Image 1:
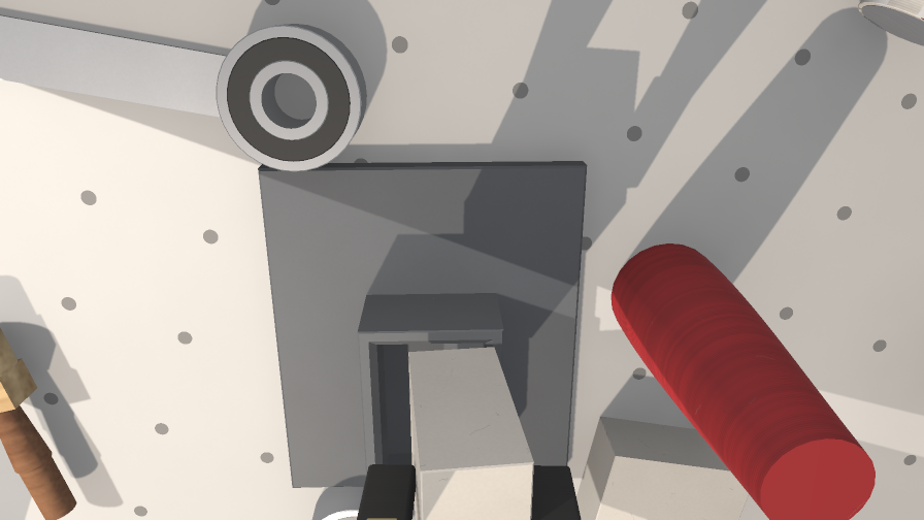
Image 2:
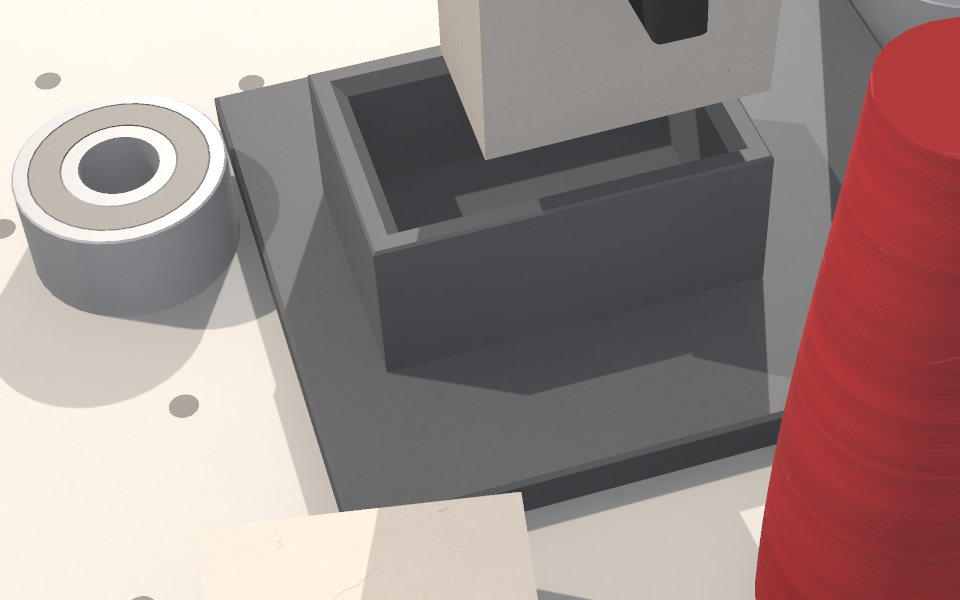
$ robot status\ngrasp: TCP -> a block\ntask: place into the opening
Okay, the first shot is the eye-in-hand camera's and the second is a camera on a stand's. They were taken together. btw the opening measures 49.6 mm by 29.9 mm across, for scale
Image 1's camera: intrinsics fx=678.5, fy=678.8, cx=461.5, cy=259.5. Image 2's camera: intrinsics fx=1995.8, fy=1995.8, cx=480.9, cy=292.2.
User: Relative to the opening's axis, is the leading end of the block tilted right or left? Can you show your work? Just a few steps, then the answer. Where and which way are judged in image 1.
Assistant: Leading end at (452, 418)
30 mm back along its center line: (466, 494)
If it were straight, that would be at (454, 493)
The difference has a component of 11.3 px right
At about 4.42 px/mm, that's 11.3 / 4.42 = 2.6 mm
Its tail end leans asin(2.6 / 30) = 5° that way, so its leading end points left
Final answer: Left

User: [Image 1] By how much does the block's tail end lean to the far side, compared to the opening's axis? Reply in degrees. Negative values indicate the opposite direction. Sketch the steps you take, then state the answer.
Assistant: If it were straight, the block would be seen about 34° from end-on
It's seen about 35° from end-on
Its tail end leans 35 - 34 = 1° to the far side, so its leading end points to the near side
Final answer: +1

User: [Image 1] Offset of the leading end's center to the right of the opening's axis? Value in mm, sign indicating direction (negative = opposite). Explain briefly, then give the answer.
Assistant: Leading end at (452, 418), opening at (432, 424)
Gap along the axis ≈ 10.2 mm
Pushed straight in, it lands at (451, 397)
Its miss has a component of 19.0 px right
Scale that way ≈ 3.53 px/mm
Offset = 19.0 / 3.53 = 5.4 mm
Final answer: +5.4

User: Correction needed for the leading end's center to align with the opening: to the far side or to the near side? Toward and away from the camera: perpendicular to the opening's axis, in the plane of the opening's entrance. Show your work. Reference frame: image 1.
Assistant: Image 1: leading end at (452, 418), opening at (432, 424)
Image 2: leading end at (603, 71), opening at (534, 114)
Let g be the gap along the axis, d the offset away from image 1's camera, and s the offset to the right in image 1
s ≈ 5.4 mm
In image 1 it looks -1.7 mm out along the axis: 0.56 g + 0.83 d - 0.02 s = -1.7
In image 2 it looks 5.7 mm out along the axis: 0.74 g - 0.19 d - 0.65 s = 5.7
Solving: g = 10.2 mm, d = -8.8 mm
Final answer: Far side

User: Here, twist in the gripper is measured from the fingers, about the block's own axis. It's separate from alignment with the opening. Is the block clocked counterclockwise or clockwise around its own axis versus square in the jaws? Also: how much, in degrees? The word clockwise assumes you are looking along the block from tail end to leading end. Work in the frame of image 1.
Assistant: 0 degrees
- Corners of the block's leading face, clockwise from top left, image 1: (408, 351), (494, 346), (491, 478), (412, 484)
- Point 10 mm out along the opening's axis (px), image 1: (432, 445)
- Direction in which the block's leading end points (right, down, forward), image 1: [-0.12, -0.36, 0.93]
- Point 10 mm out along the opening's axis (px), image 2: (532, 62)
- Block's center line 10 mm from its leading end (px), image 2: (605, 21)
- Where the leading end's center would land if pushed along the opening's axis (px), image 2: (603, 124)

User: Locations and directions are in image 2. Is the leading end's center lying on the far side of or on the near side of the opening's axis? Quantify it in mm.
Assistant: 2.4 mm to the near side

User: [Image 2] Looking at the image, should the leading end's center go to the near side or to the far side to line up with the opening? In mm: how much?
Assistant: 2.4 mm to the far side
